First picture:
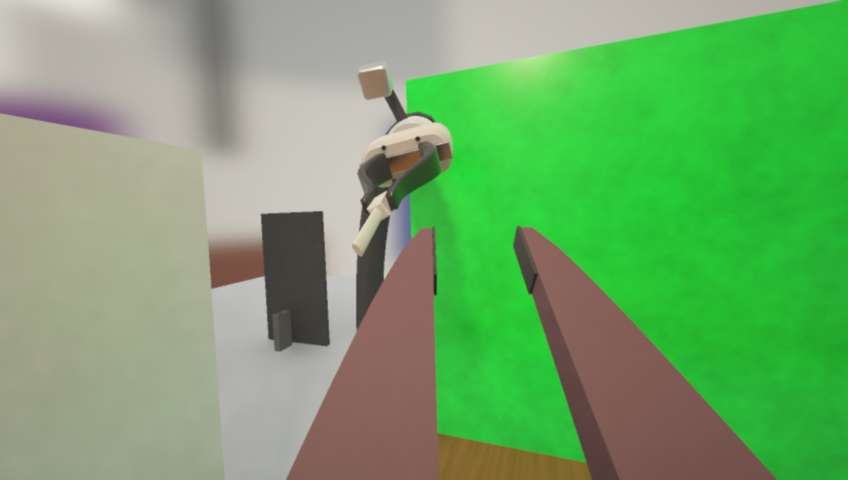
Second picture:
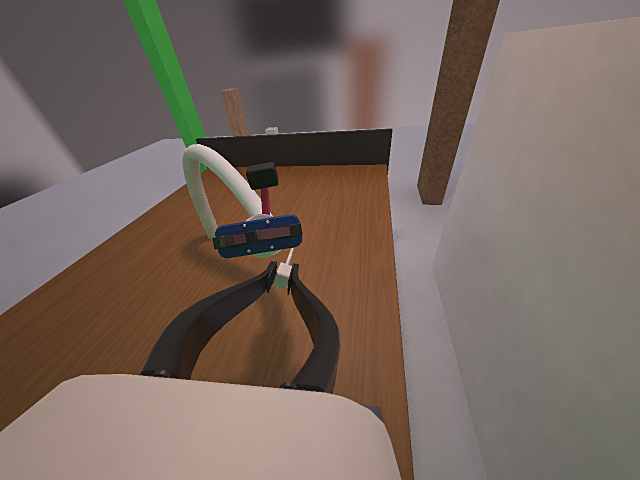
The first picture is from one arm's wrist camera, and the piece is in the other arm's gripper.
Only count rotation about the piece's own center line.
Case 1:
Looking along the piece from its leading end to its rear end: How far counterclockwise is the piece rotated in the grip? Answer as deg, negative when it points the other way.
16
